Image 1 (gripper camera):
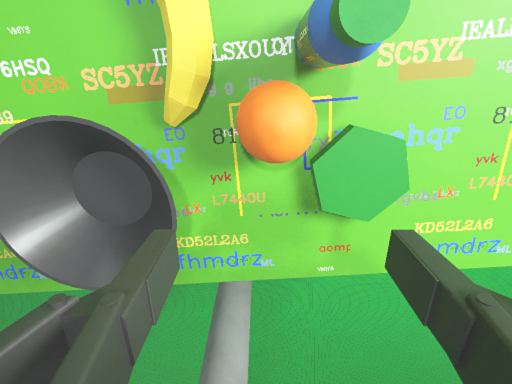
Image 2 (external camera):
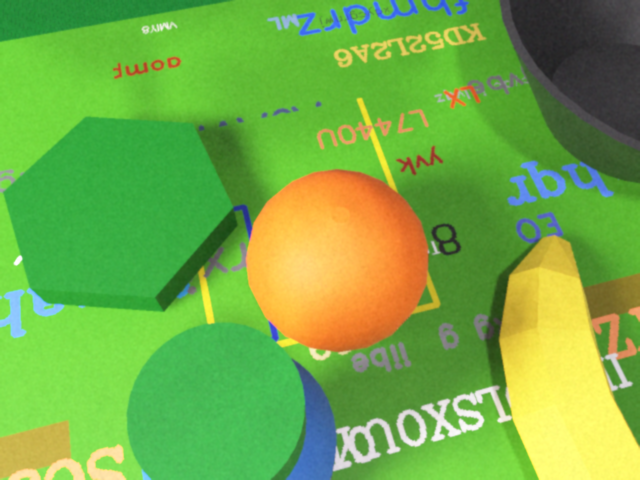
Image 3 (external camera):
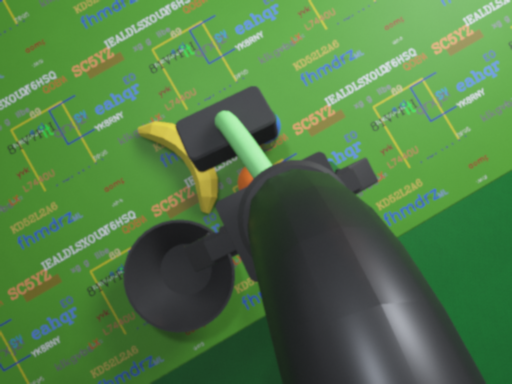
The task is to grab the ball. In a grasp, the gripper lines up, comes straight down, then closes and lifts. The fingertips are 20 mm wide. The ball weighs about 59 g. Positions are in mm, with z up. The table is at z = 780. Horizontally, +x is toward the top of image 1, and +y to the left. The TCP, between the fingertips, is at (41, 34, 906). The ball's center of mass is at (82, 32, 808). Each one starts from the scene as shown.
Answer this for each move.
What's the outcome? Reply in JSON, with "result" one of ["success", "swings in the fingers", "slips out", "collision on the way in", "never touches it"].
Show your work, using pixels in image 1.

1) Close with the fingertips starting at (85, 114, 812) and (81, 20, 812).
Open fingertips: (160, 120) and (293, 126)
Their height above the table: 32 mm
Way in: a finger hits the ball at (298, 132).
Answer: {"result": "collision on the way in"}

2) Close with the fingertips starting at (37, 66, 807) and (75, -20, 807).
Open fingertips: (231, 182) and (347, 133)
Their height above the table: 27 mm
Way in: clear.
The fingers overlap it by 24 mm from their tips.
They meet a corner or a slope.
That's too steep for friction to hold.
Answer: {"result": "slips out"}

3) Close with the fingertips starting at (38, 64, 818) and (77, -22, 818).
Open fingertips: (232, 185) and (355, 134)
Their height above the table: 38 mm
Way in: clear.
The fingers overlap it by 13 mm from their tips.
They meet a corner or a slope.
That's too steep for friction to hold.
Answer: {"result": "slips out"}
